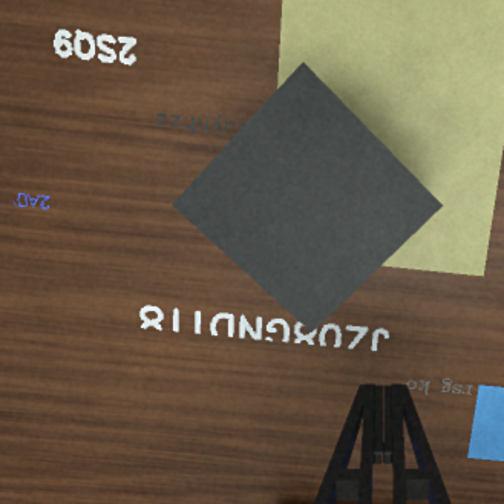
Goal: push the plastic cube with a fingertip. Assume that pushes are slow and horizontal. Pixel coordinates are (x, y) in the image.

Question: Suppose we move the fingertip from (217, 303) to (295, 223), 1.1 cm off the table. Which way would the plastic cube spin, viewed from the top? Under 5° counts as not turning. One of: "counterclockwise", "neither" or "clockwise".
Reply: neither
